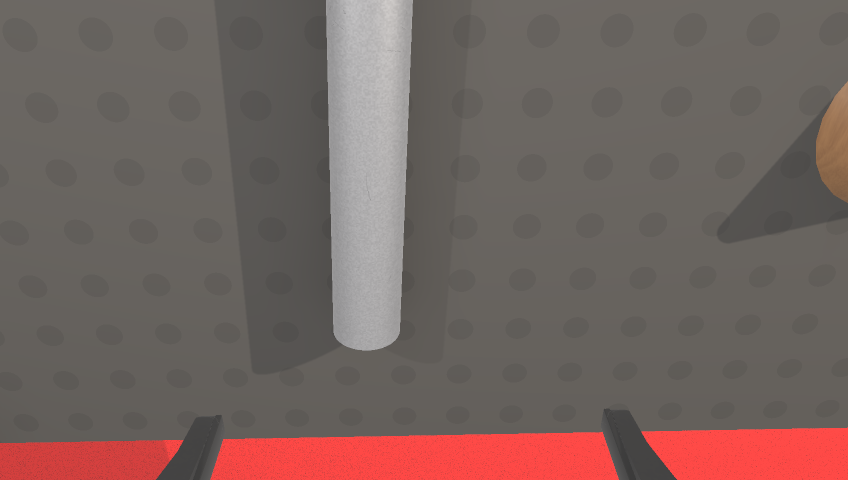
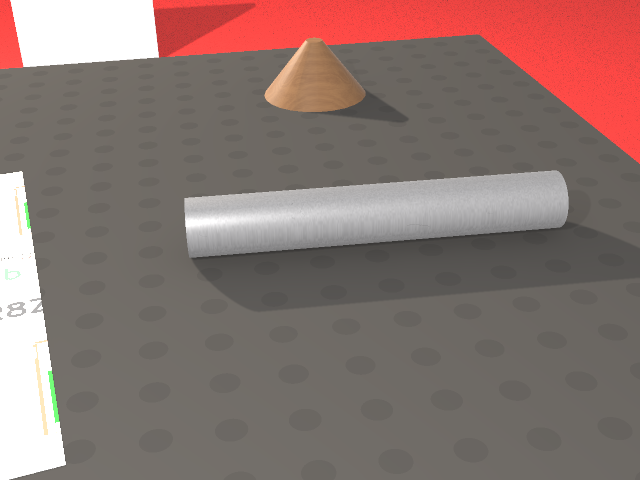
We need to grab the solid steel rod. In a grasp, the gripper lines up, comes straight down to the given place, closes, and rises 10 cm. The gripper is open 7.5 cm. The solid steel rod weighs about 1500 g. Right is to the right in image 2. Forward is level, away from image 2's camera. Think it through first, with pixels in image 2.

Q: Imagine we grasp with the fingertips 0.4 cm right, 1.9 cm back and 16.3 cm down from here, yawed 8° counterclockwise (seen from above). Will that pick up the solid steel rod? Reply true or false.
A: Open fingertips: (353, 173) and (403, 230)
Their height above the table: 2.6 cm
Way in: clear.
The fingers overlap it by 0.8 cm from their tips.
They meet a corner or a slope.
That's too steep for friction to hold.
Answer: false
